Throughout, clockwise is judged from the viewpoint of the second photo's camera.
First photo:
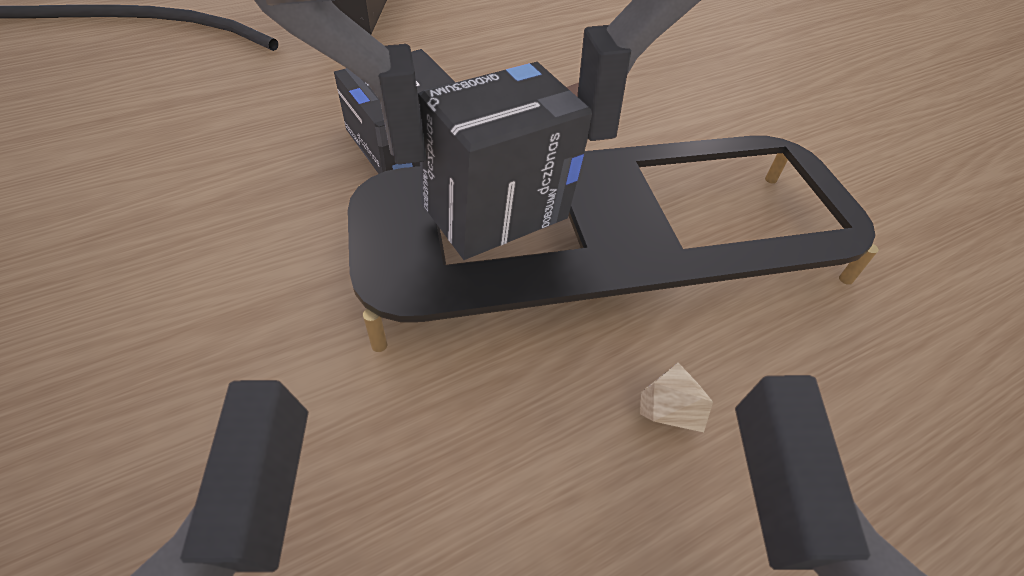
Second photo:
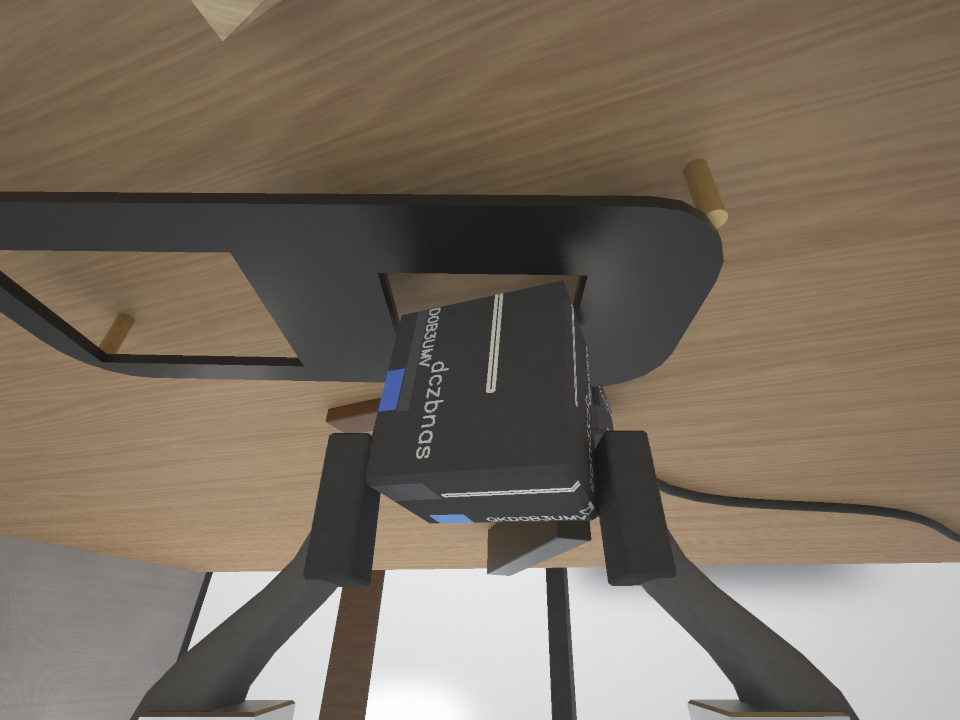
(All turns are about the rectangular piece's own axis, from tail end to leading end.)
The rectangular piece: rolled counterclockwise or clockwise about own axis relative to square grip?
Counterclockwise
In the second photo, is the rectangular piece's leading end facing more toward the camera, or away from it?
Away
